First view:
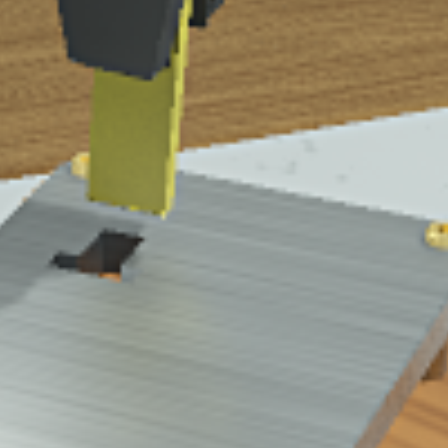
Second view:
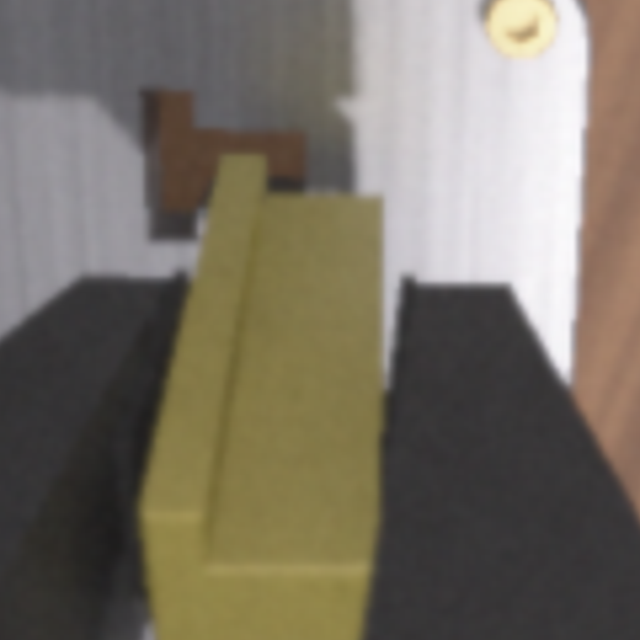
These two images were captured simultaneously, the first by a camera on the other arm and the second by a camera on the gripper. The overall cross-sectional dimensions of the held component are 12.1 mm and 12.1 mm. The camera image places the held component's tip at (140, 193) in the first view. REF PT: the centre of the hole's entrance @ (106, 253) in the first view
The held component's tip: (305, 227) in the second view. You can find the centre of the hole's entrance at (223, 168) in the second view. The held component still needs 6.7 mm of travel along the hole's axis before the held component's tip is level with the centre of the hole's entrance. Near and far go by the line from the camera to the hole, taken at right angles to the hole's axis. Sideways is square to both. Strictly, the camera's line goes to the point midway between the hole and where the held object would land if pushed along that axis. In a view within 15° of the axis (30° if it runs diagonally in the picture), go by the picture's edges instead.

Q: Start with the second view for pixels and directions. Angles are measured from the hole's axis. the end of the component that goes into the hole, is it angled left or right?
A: left
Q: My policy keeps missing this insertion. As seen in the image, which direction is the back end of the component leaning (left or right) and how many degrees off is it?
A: Right, 4 degrees
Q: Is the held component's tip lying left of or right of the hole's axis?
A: Right
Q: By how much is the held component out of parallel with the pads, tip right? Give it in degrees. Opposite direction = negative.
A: -4
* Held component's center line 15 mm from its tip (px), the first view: (148, 95)
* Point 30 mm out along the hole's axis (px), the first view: (109, 59)
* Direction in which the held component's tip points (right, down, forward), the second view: [-0.05, -0.46, 0.89]
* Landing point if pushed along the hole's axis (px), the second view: (314, 195)
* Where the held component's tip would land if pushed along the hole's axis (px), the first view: (139, 234)
